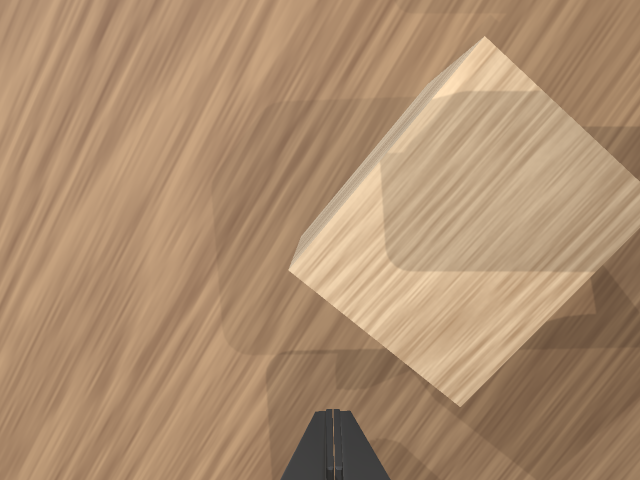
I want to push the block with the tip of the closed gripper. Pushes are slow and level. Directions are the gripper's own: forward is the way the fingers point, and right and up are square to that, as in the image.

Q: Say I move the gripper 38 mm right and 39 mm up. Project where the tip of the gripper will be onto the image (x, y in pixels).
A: (490, 271)

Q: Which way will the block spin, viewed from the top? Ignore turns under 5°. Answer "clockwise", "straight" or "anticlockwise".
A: anticlockwise
